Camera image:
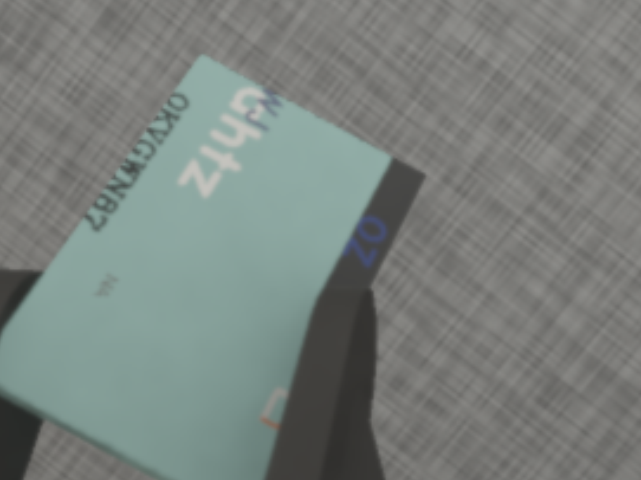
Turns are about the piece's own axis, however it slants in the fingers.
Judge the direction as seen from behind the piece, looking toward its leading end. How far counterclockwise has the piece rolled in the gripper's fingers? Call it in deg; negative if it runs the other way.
-20

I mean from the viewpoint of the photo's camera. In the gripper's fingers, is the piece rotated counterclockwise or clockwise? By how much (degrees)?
clockwise, 20 degrees

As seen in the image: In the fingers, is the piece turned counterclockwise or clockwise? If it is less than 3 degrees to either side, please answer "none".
clockwise

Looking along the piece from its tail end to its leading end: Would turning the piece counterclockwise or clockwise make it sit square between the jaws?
counterclockwise
